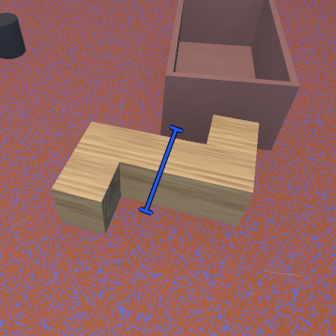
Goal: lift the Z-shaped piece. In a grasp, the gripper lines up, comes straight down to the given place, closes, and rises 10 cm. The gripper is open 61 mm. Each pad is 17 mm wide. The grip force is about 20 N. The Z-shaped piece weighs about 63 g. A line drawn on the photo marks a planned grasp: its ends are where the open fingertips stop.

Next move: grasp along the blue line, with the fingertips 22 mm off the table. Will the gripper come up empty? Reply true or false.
false
